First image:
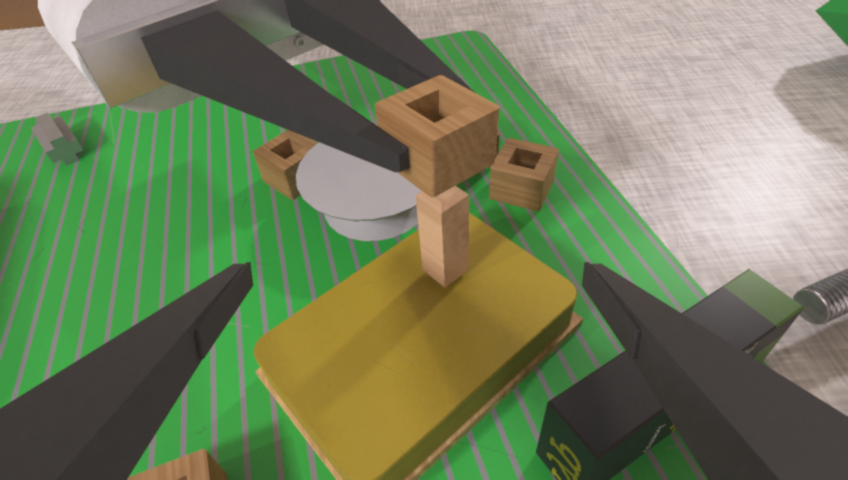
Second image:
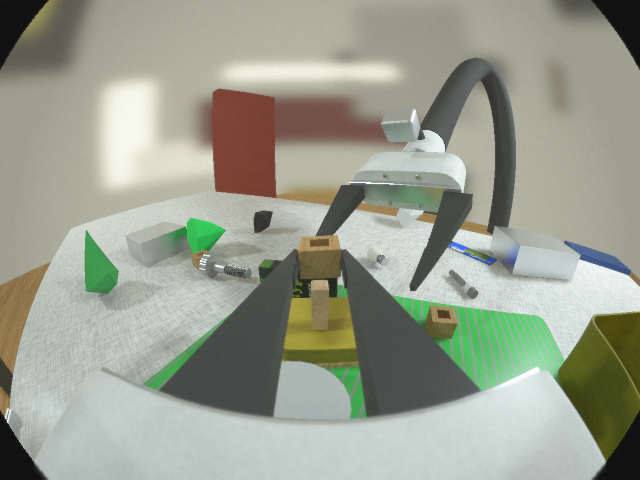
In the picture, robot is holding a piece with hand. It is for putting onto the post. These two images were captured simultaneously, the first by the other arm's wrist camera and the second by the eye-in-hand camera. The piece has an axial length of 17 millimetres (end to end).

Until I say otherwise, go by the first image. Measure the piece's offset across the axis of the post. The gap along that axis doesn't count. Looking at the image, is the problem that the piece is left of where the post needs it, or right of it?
It's left of it.
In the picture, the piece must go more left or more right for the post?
More right
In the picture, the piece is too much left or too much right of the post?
Too much left
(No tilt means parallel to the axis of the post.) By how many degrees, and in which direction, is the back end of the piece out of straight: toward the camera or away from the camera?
2°, away from the camera
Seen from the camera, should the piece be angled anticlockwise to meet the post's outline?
Yes
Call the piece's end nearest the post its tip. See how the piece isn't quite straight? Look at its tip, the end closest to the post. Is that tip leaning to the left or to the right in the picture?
Left
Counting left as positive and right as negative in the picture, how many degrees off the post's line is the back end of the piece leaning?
-2°
